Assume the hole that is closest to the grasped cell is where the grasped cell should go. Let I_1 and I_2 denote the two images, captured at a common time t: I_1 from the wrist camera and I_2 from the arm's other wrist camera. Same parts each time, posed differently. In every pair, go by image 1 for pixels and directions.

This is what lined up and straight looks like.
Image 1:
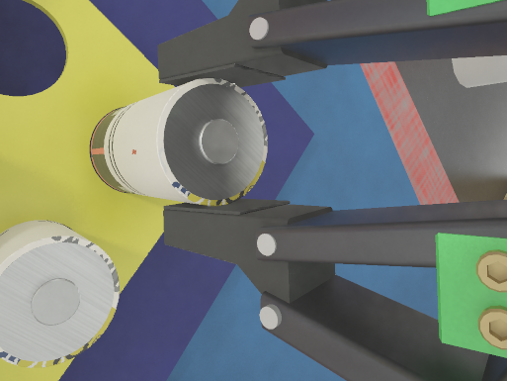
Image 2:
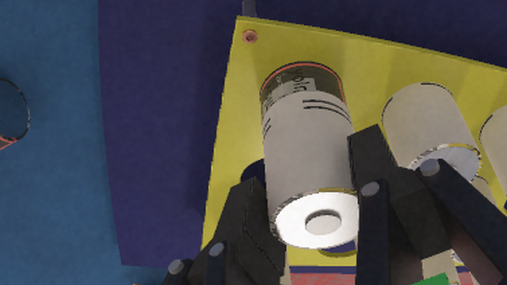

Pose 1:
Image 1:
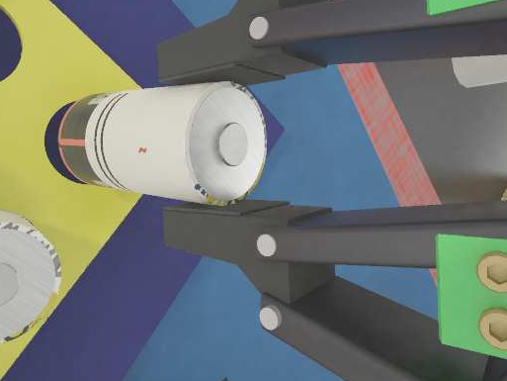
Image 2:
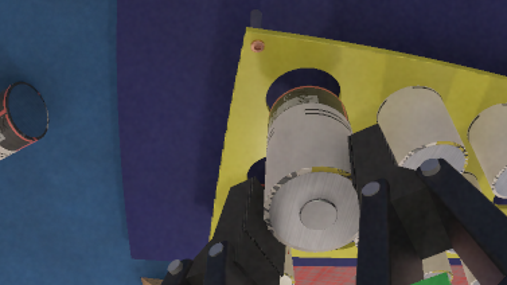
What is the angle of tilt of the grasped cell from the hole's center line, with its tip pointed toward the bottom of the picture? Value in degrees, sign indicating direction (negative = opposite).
-3
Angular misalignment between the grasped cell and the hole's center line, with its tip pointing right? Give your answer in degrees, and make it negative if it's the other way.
-16
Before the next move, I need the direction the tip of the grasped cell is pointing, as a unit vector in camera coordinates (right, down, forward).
[-0.78, -0.04, 0.62]
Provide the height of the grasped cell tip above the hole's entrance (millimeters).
15.3

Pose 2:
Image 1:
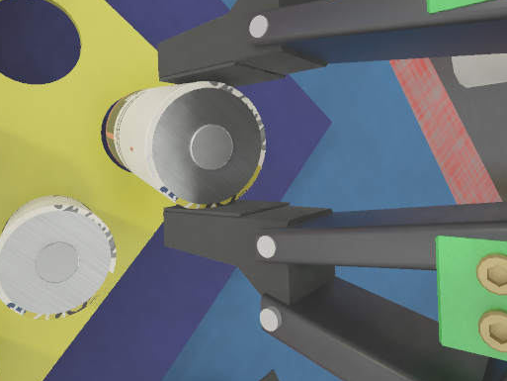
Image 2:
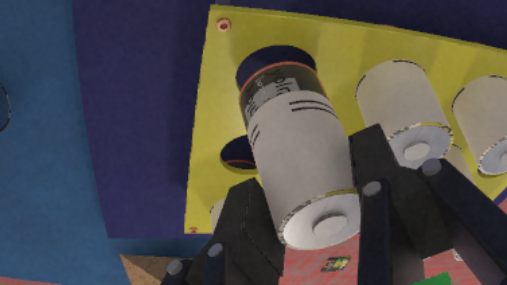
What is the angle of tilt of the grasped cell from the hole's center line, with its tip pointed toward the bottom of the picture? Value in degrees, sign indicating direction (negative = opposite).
-8
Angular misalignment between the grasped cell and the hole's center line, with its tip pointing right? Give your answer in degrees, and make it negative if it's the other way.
0
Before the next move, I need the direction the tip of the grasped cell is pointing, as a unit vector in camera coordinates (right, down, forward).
[-0.47, -0.11, 0.88]
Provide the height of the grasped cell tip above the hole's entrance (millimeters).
10.2
